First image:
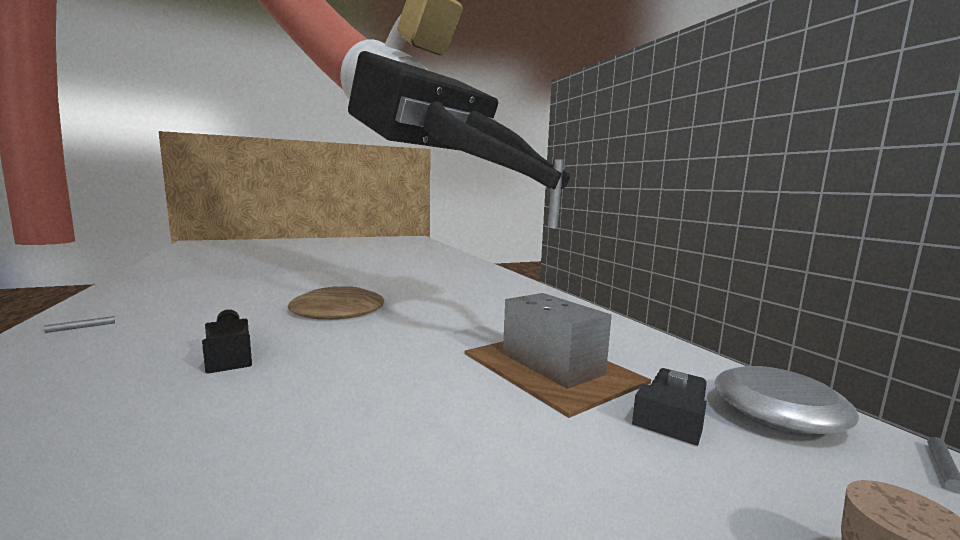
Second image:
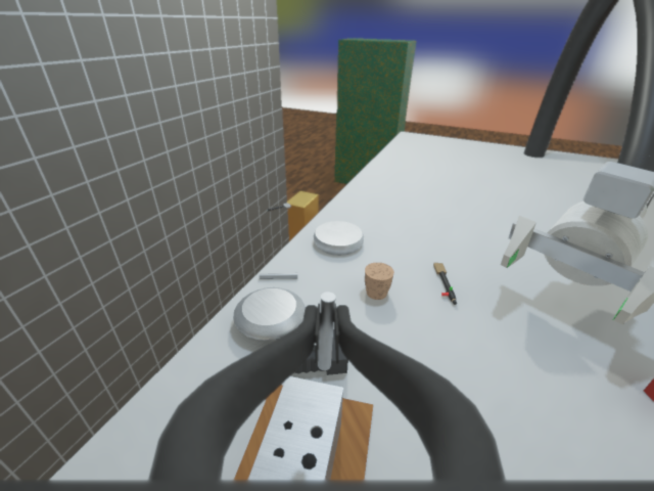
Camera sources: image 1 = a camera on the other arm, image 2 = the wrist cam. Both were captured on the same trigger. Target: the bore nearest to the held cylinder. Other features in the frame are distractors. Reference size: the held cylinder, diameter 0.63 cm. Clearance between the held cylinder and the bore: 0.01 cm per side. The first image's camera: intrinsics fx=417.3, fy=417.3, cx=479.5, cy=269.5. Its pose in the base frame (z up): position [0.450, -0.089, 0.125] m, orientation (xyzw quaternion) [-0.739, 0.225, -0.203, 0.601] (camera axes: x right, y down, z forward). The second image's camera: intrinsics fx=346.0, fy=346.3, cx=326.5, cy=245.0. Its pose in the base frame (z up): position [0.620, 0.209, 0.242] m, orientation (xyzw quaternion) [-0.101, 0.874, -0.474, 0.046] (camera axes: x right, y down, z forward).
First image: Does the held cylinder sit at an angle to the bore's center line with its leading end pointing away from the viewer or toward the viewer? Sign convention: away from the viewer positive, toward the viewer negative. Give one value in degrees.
2.7

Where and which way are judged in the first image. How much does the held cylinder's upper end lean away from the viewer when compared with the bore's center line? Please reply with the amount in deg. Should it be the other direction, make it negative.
-2.7

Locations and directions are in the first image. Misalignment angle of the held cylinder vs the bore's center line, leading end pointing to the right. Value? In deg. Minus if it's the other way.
-1.3

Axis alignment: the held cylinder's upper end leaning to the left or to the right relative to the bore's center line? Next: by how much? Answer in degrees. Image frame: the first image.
Right, 1.3°

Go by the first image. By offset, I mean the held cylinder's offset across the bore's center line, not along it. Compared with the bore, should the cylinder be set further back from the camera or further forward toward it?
Further back

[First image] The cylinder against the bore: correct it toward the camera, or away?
away

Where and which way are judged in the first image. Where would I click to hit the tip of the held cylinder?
(552, 227)

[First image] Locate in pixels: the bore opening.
(547, 308)

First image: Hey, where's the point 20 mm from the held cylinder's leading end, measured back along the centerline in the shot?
(555, 196)

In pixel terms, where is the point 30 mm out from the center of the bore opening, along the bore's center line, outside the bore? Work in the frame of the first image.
(550, 265)

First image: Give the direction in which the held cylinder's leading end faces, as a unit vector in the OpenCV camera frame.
[-0.04, 0.97, 0.24]

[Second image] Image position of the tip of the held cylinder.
(324, 365)

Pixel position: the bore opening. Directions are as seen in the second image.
(316, 432)

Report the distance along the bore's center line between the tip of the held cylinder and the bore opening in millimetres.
55.4 mm

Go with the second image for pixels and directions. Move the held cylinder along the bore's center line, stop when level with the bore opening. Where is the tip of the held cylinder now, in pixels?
(323, 427)

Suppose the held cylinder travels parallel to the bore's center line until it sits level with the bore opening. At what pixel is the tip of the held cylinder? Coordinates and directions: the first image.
(547, 310)

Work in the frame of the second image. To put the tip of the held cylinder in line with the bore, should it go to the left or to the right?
Left

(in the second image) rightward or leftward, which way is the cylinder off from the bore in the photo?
rightward
